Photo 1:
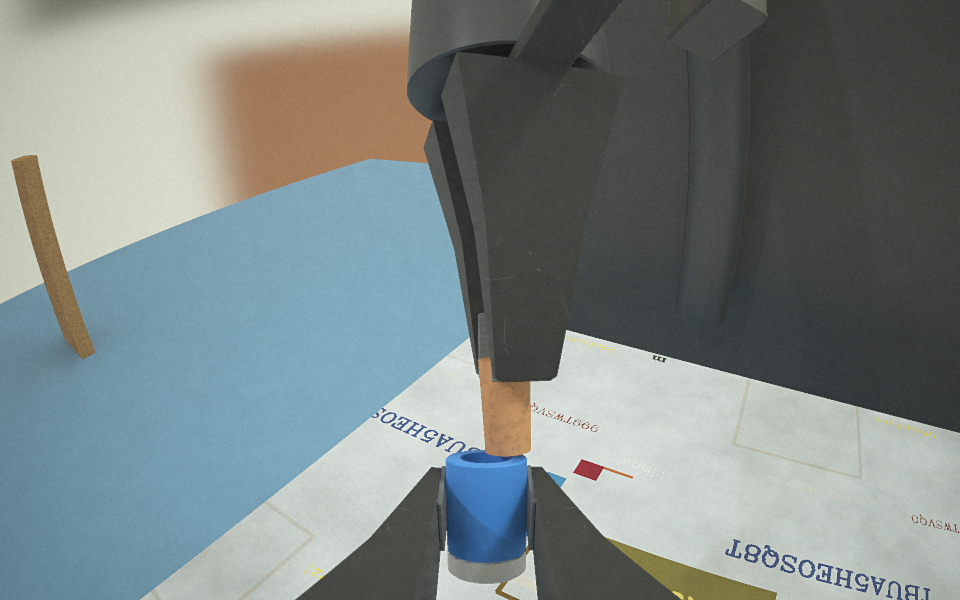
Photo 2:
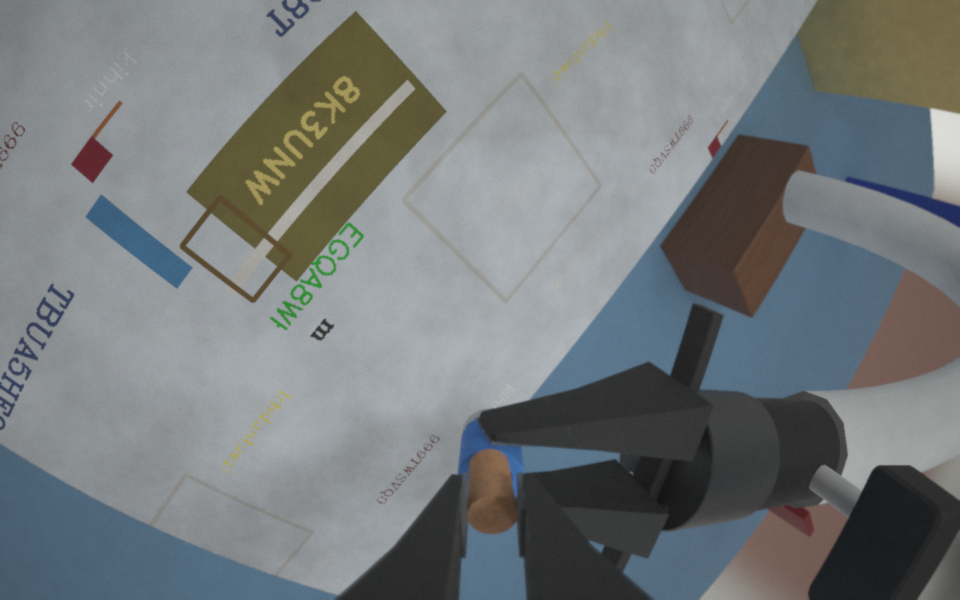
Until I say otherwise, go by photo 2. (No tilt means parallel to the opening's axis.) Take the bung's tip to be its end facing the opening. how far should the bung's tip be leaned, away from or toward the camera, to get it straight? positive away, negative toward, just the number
+3°
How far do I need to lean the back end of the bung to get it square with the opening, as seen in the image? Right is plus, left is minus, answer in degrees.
-2°
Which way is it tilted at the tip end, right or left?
left
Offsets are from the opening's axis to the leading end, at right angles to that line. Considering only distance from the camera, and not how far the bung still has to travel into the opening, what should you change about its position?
Move it farther from the camera
